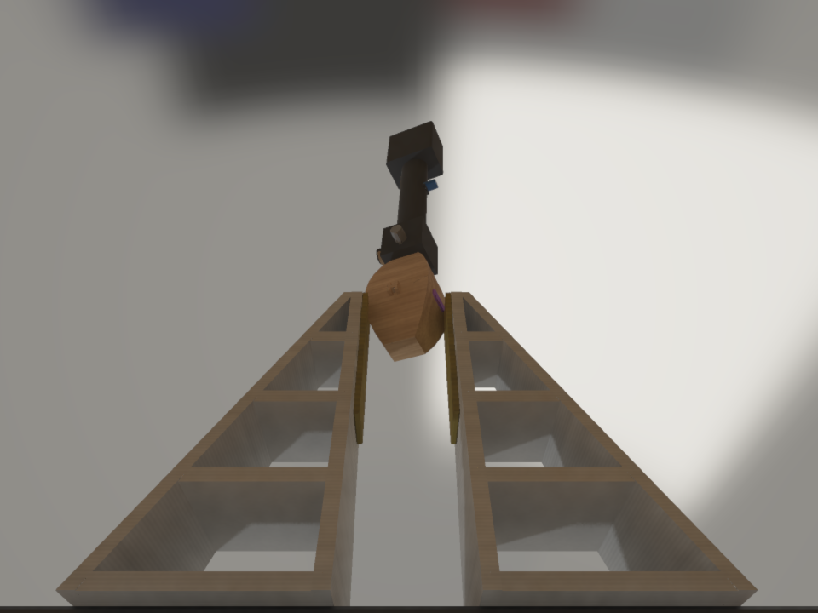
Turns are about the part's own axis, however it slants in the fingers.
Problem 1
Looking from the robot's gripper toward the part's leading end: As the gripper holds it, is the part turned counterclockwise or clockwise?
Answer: counterclockwise
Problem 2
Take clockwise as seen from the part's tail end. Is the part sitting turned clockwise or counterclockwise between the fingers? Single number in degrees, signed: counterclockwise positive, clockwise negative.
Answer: 23
